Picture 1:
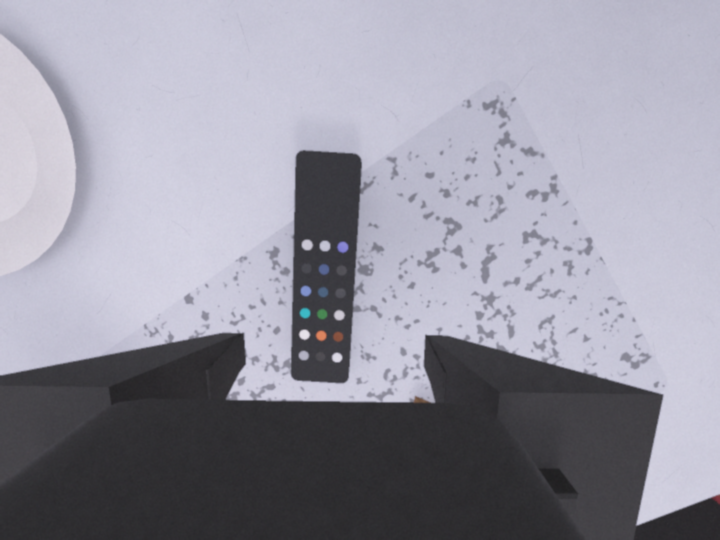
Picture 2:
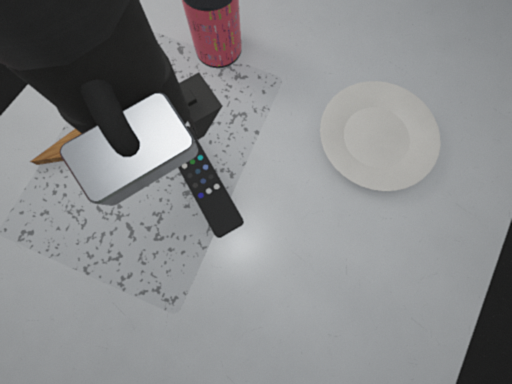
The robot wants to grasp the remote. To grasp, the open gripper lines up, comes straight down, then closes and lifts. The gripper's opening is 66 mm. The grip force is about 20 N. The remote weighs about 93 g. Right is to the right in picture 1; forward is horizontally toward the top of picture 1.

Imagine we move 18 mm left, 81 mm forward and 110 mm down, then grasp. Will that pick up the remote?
Yes

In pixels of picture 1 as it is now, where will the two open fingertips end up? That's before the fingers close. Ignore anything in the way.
[272, 164] and [370, 165]

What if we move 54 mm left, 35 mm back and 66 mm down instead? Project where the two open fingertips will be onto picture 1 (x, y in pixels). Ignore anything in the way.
[201, 354] and [311, 355]

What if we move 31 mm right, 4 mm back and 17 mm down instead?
[332, 339] and [488, 341]

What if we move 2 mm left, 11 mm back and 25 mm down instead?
[262, 348] and [408, 349]

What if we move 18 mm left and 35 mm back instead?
[206, 432] and [375, 434]
